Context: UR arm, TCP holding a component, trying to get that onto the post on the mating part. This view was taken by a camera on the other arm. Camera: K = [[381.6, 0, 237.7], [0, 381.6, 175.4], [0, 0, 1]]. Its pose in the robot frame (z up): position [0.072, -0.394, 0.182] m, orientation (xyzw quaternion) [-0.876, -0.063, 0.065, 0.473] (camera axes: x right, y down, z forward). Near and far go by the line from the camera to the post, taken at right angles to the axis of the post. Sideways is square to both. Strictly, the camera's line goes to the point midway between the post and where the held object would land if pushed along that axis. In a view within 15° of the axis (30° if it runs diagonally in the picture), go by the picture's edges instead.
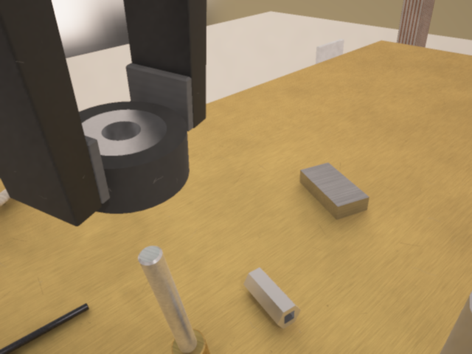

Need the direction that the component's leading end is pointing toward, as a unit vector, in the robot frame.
[-0.10, 0.06, -0.99]
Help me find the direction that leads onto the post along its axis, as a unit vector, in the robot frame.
[0.04, 0.14, -0.99]
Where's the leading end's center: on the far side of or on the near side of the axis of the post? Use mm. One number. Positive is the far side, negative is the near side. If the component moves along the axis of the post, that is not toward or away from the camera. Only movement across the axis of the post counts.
4.0
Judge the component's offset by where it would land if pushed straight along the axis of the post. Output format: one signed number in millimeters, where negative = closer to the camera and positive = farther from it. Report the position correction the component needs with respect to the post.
-4.0
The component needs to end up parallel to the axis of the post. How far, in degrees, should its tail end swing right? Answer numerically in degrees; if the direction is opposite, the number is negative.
-9
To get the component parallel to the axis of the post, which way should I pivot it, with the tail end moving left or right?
left
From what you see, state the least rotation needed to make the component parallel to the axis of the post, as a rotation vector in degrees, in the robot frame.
[5, -8, -1]
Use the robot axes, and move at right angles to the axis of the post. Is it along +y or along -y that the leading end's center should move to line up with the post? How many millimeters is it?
-y, 4.9 mm
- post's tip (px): [149, 253]
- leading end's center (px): [129, 175]
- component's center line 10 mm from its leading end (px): [123, 142]
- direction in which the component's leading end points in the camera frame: [-0.03, 0.80, 0.60]
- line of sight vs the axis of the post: 42°
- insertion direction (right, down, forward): [0.12, 0.76, 0.64]
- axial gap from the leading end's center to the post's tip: 26.8 mm
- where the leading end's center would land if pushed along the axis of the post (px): [155, 240]
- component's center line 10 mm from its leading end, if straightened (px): [116, 144]
